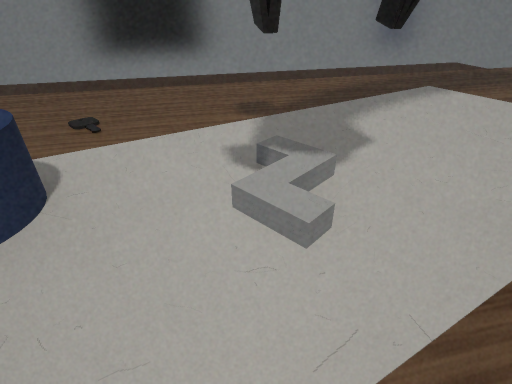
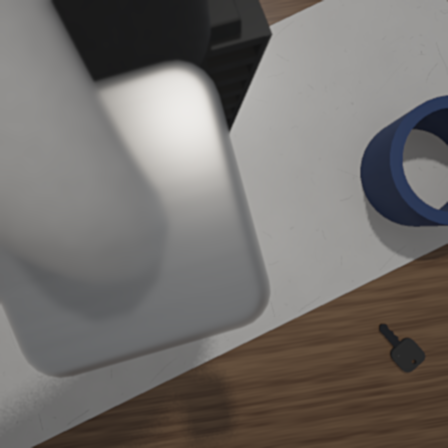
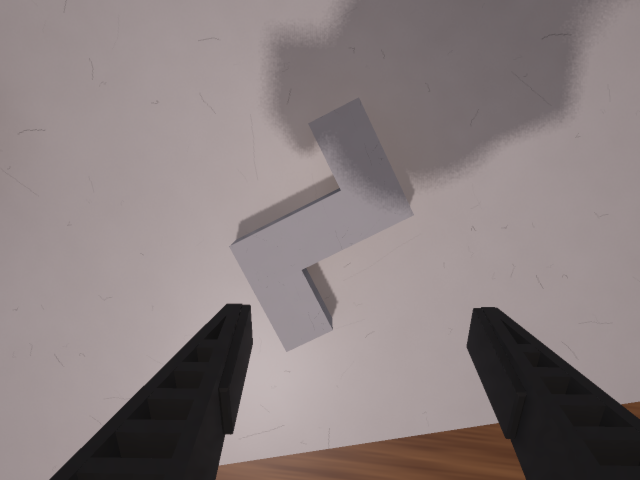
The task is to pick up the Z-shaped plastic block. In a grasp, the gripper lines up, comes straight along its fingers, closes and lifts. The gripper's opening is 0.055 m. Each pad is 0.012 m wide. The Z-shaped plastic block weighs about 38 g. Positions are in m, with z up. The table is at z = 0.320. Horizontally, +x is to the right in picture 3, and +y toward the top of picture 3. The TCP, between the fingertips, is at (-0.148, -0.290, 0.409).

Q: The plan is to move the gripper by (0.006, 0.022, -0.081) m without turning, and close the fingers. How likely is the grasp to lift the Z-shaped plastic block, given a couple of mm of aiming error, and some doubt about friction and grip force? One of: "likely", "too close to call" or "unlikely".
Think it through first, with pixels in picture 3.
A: Open fingertips: (294, 203) and (427, 205)
Their height above the table: 0.007 m
Way in: a finger hits the Z-shaped plastic block at (281, 226).
Answer: unlikely
